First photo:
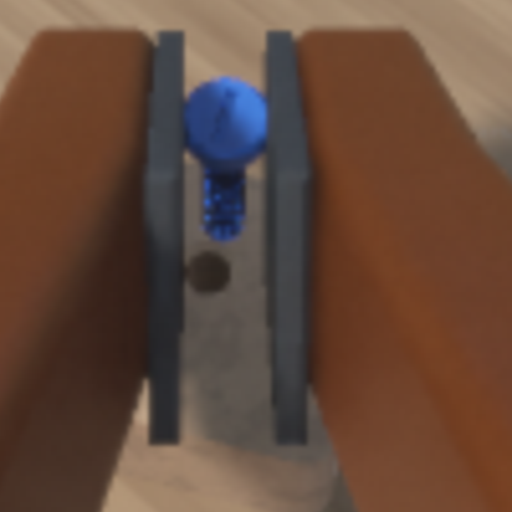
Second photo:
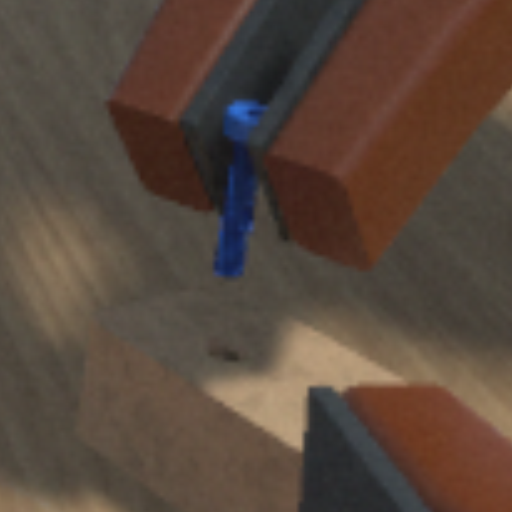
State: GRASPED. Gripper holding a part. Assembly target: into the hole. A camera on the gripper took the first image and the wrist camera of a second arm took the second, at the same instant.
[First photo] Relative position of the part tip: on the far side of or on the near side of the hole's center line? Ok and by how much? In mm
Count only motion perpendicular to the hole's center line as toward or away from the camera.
0.1 mm to the far side
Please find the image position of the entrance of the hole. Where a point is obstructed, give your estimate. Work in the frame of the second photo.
[223, 350]
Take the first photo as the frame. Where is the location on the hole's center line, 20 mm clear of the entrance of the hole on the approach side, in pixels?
[208, 148]
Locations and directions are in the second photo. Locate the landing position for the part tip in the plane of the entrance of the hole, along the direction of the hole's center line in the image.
[214, 346]
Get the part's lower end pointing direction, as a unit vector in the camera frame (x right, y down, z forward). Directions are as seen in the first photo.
[0.00, 0.55, 0.84]
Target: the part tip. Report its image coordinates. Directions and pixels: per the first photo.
[223, 223]
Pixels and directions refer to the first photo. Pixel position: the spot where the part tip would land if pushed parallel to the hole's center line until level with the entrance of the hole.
[222, 268]
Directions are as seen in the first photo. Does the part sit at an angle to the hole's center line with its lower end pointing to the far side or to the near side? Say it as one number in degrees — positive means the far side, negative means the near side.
0.0
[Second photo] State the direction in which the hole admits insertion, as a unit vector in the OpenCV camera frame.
[-0.08, 0.91, 0.40]
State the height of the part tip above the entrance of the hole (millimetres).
8.0
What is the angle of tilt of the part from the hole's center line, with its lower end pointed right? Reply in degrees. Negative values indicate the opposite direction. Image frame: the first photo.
0.0
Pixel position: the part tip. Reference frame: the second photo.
[227, 272]
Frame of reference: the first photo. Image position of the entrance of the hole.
[207, 269]
